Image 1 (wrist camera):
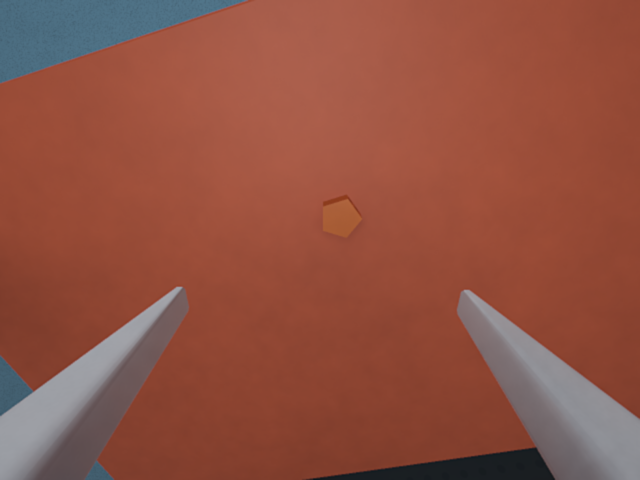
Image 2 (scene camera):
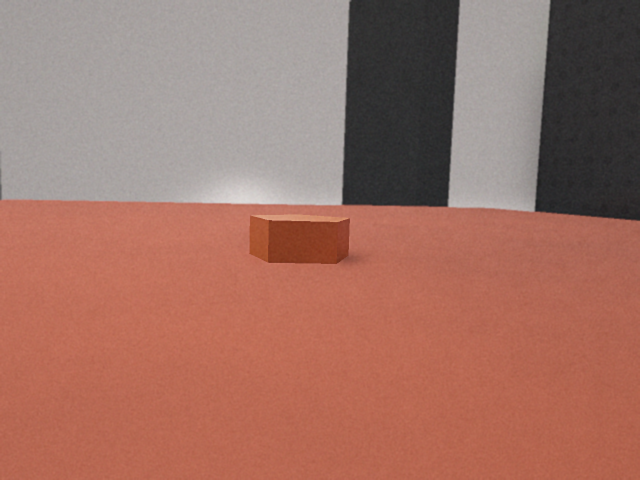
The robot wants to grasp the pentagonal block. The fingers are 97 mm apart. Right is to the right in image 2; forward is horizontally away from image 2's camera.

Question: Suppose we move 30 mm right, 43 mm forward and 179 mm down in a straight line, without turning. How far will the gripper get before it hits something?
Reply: All the way
